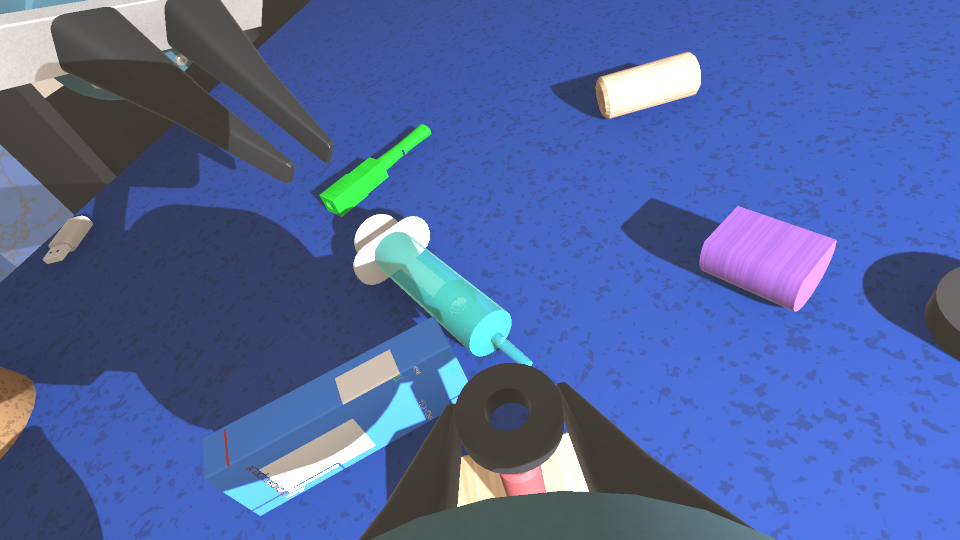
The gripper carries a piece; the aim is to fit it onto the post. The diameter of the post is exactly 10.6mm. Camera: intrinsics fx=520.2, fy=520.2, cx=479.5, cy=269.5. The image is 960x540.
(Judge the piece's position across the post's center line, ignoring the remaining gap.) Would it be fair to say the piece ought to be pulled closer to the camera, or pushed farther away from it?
pulled
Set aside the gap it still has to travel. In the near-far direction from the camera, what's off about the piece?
It's too far from the camera.
